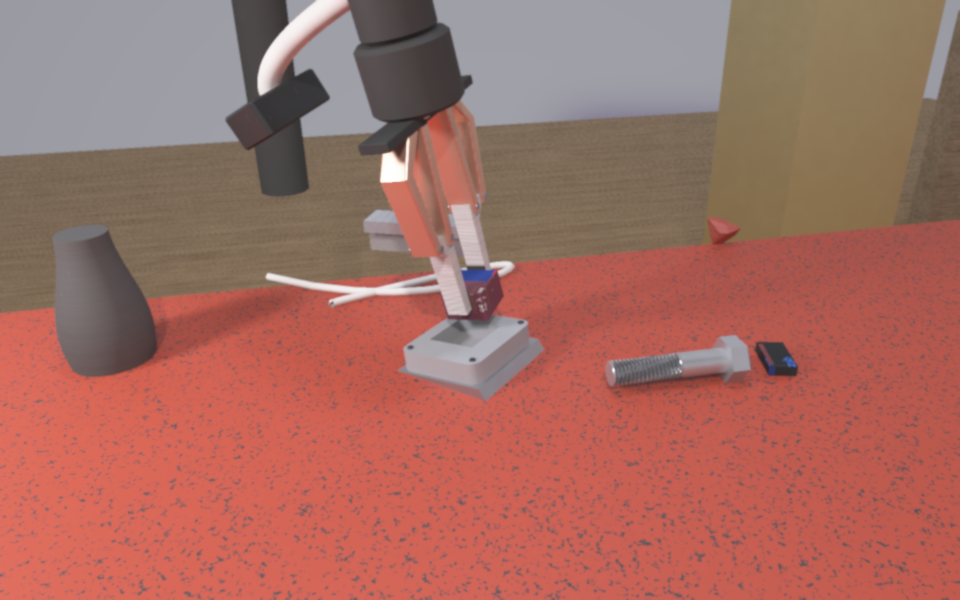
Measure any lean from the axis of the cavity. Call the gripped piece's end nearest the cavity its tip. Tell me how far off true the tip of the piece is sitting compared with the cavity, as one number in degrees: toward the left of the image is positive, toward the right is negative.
-7°
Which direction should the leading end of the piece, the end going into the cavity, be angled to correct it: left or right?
left
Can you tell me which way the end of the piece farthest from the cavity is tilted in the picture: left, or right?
Left
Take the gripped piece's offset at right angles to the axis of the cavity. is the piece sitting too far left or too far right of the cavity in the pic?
too far right
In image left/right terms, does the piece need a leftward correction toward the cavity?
Yes
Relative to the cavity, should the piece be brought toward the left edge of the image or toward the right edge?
It should be brought toward the left edge.
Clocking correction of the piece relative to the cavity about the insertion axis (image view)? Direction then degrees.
CW 9 deg
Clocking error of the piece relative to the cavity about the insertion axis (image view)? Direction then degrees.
CCW 9 deg
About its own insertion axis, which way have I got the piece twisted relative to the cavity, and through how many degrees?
Counterclockwise, through 9 degrees.
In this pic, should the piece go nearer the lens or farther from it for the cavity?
Nearer
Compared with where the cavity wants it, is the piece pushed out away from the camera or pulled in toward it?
Pushed out
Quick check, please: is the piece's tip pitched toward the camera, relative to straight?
No
